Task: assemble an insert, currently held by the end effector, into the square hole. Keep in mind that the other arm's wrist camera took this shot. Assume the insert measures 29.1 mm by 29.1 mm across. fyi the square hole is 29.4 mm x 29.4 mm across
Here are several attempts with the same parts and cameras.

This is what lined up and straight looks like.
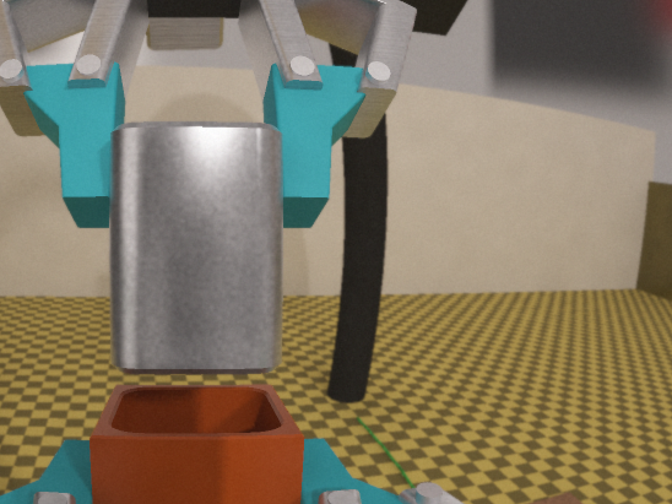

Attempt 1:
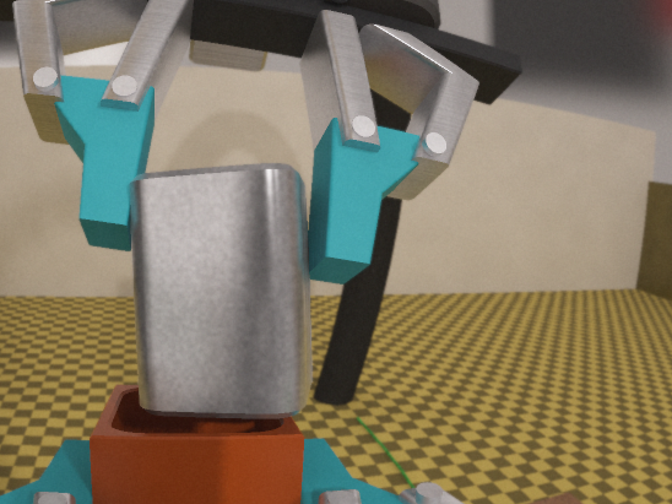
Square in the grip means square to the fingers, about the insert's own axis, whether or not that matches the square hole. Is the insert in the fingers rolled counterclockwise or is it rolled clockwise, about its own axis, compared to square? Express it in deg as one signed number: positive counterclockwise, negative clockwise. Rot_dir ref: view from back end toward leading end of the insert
-16
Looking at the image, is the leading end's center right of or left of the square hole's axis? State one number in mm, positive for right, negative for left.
7

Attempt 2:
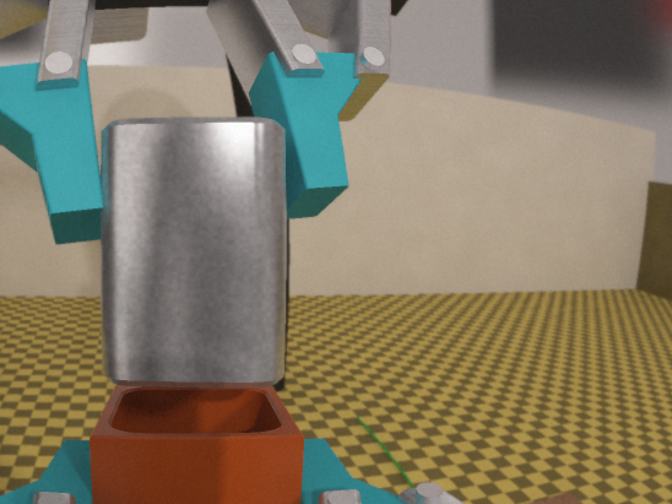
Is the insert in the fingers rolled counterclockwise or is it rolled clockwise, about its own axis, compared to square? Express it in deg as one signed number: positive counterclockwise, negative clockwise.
-16
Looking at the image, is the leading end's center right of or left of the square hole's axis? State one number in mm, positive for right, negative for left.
0

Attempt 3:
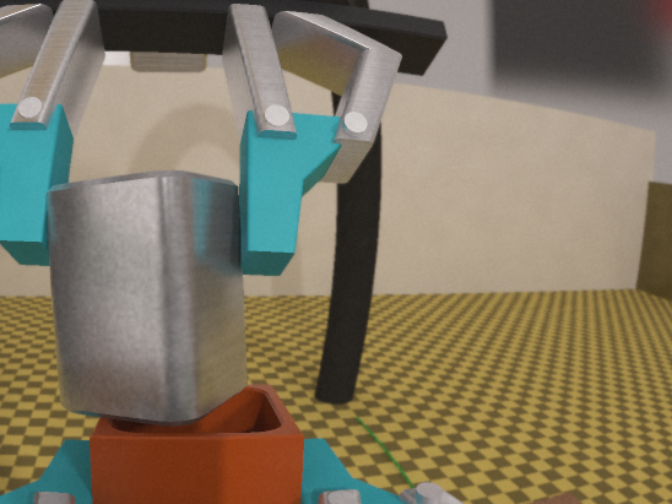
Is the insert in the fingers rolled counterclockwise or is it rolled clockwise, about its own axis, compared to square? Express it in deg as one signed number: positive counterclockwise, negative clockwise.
-27
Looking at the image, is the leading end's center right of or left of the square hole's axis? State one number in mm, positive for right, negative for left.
-7

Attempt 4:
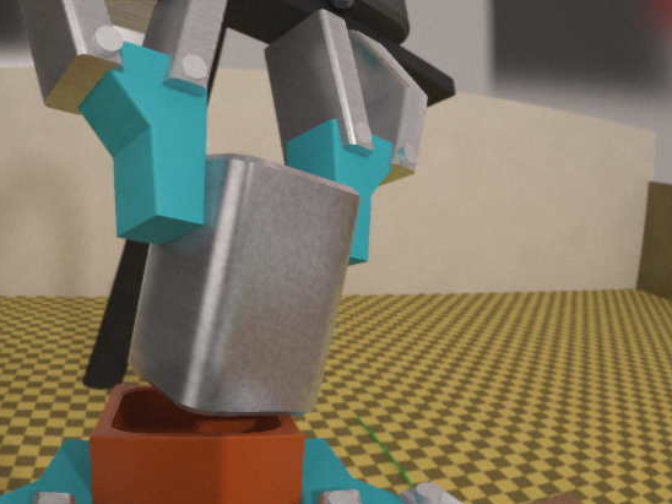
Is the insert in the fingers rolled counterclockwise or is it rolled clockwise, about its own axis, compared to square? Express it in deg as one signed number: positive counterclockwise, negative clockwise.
0
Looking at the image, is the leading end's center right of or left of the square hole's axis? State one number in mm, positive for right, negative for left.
4

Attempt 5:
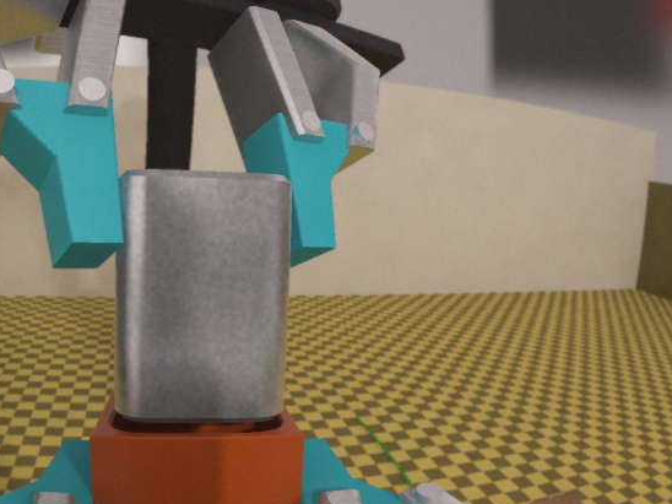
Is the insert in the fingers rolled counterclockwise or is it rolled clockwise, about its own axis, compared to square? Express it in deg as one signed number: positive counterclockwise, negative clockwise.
-22
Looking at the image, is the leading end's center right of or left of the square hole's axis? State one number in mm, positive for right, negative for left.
0

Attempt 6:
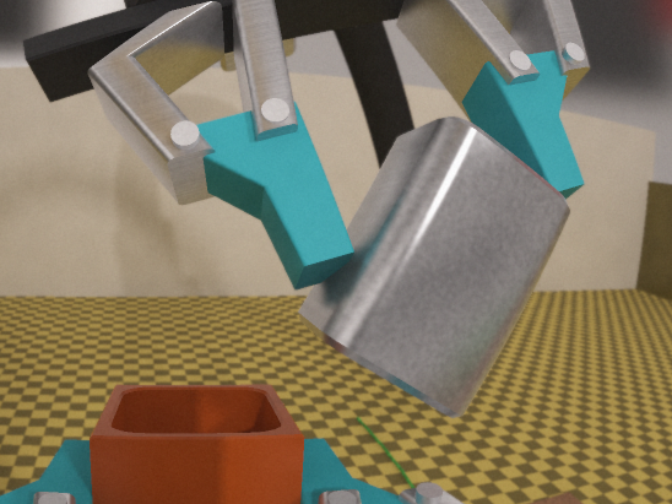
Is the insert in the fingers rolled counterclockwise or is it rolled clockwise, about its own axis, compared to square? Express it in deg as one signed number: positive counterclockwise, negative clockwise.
-1
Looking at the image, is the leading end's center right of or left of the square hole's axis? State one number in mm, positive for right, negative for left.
32

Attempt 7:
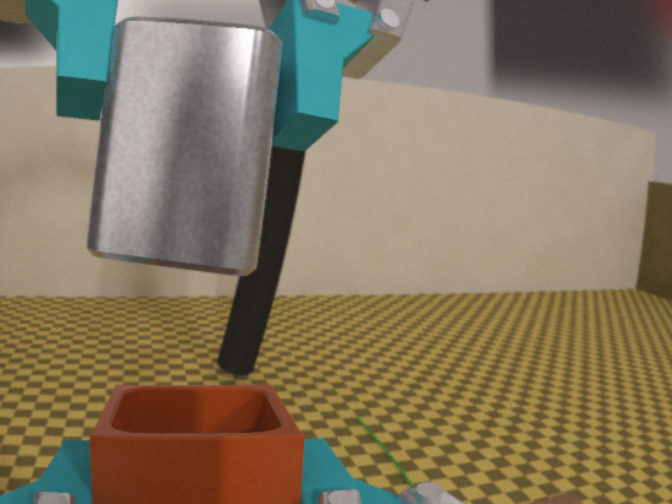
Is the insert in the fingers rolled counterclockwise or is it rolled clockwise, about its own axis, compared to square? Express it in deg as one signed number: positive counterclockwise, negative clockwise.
-18
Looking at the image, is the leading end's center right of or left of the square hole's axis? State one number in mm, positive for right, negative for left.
-3
